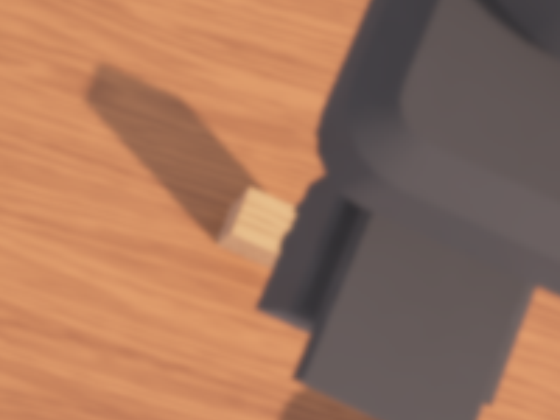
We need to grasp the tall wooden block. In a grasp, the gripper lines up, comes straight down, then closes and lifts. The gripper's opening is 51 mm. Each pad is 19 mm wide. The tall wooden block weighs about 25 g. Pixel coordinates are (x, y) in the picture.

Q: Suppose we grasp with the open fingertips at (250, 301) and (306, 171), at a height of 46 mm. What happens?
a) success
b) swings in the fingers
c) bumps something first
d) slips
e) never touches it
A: a
